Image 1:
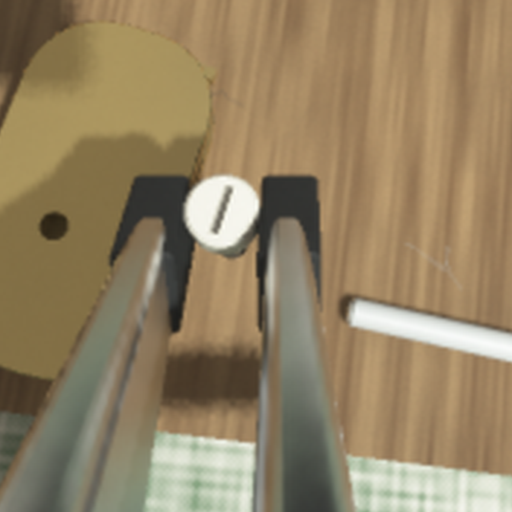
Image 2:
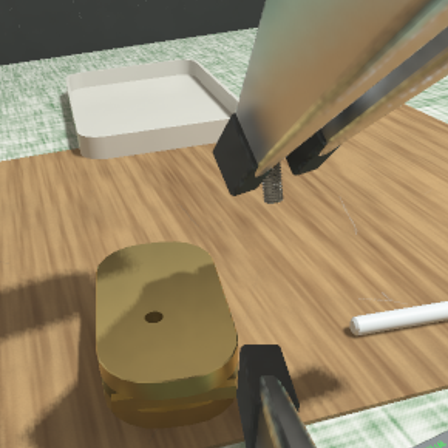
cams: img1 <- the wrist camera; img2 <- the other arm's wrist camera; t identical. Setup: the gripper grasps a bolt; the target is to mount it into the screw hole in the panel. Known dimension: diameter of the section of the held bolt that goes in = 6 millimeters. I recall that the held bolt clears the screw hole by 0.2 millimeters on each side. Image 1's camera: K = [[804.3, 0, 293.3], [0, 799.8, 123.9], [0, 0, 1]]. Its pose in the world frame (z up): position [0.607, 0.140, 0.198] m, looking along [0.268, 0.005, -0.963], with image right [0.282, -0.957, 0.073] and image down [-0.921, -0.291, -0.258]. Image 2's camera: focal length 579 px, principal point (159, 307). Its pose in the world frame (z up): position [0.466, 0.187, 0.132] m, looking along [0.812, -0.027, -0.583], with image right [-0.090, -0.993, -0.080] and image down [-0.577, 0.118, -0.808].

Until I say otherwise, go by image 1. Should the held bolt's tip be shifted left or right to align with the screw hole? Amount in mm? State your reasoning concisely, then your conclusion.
Tip at (232, 243), screw hole at (53, 226)
Gap along the axis ≈ 35.2 mm
Pushed straight in, it lands at (232, 261)
Its miss has a component of 180.2 px right
Scale that way ≈ 4.62 px/mm
Offset = 180.2 / 4.62 = 39.0 mm
Final answer: 39.0 mm left
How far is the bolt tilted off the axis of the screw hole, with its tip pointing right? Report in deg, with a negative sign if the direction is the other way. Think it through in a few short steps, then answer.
Tip at (232, 243)
20 mm back along its center line: (223, 214)
If it were straight, that would be at (232, 228)
The difference has a component of 9.5 px left
At about 6.54 px/mm, that's 9.5 / 6.54 = 1.5 mm
Its rear end leans asin(1.5 / 20) = 4° that way, so its tip points right
Final answer: +4
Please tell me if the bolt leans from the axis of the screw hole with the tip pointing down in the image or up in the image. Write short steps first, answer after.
Tip at (232, 243)
20 mm back along its center line: (223, 214)
If it were straight, that would be at (232, 228)
The difference has a component of 13.9 px up in the image
At about 6.46 px/mm, that's 13.9 / 6.46 = 2.2 mm
Its rear end leans asin(2.2 / 20) = 6° that way, so its tip points down in the image
Final answer: Down
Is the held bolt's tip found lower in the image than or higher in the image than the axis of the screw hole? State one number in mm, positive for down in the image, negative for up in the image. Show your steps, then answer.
Tip at (232, 243), screw hole at (53, 226)
Gap along the axis ≈ 35.2 mm
Pushed straight in, it lands at (232, 261)
Its miss has a component of 34.0 px down in the image
Scale that way ≈ 4.57 px/mm
Offset = 34.0 / 4.57 = 7.4 mm
Final answer: +7.4
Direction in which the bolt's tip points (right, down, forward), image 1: [0.00, 0.36, 0.93]
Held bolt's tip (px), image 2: (273, 200)
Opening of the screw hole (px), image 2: (153, 317)
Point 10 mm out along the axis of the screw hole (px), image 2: (151, 292)
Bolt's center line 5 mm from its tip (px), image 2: (272, 184)
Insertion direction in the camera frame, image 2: [0.08, 0.81, 0.58]
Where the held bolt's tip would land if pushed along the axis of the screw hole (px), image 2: (269, 296)
